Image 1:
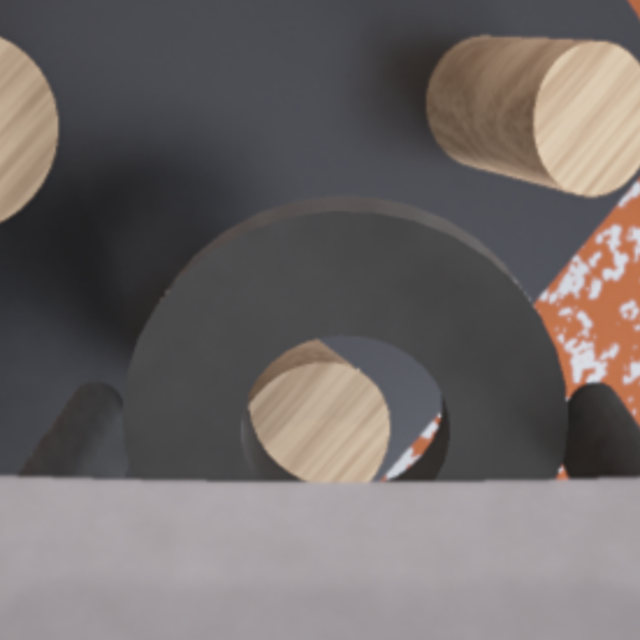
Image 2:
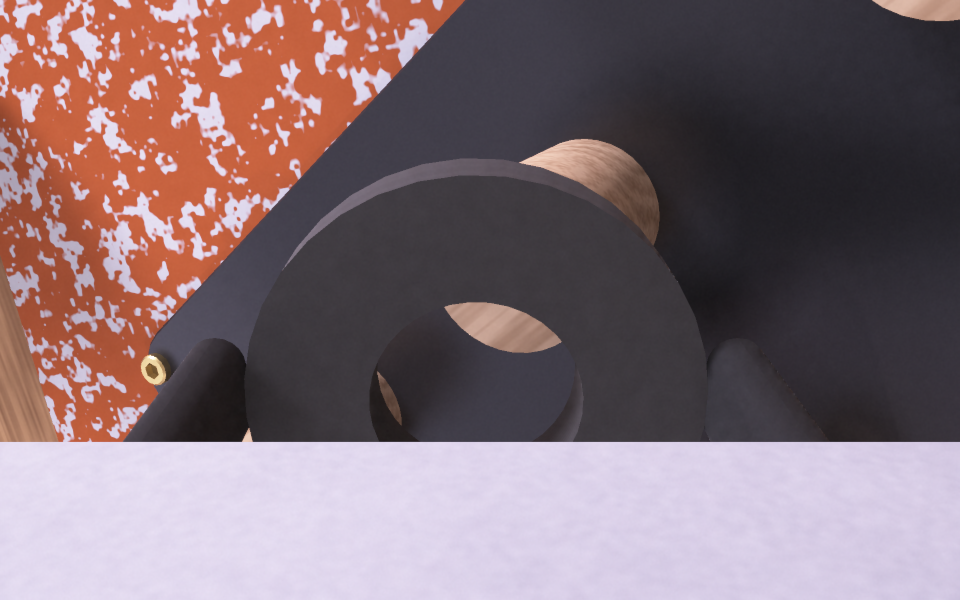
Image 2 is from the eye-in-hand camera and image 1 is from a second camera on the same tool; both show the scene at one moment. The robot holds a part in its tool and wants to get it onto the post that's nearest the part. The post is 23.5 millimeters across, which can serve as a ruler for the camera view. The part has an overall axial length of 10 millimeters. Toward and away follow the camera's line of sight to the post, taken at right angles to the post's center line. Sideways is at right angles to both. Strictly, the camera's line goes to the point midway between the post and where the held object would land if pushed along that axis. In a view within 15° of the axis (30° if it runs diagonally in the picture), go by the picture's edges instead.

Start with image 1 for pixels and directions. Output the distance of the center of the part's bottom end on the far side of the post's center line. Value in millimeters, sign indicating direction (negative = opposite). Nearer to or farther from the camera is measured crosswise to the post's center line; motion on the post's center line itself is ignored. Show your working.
Image 1: leading end at (345, 402), post at (314, 442)
Image 2: leading end at (476, 369), post at (509, 267)
Let g be the gap along the axis, d the offset away from image 1's camera, and s the offset downward in image 1
s ≈ -6.6 mm
In image 1 it looks -0.7 mm out along the axis: 0.54 g + 0.84 d + 0.04 s = -0.7
In image 2 it looks 7.8 mm across the axis (down is positive): -1.0 d - 0.04 s = 7.8
Solving: g = 10.9 mm, d = -7.5 mm
=> -7.5

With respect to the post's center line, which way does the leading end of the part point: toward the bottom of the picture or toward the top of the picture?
Up

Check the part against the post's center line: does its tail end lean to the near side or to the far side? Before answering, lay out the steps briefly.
Leading end at (345, 402)
10 mm back along its center line: (345, 435)
If it were straight, that would be at (380, 432)
The difference has a component of 19.3 px to the near side
At about 7.08 px/mm, that's 19.3 / 7.08 = 2.7 mm
Its tail end leans asin(2.7 / 10) = 16° that way, so its leading end points to the far side
=> Near side
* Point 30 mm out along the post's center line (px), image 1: (415, 542)
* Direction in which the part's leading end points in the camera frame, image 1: [0.00, -0.32, 0.95]
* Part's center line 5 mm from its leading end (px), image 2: (476, 386)
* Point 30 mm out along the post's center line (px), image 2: (398, 347)
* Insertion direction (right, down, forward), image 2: [0.41, -0.30, 0.86]
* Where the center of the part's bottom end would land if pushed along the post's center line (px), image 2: (509, 340)
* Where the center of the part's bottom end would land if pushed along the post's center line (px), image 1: (312, 375)
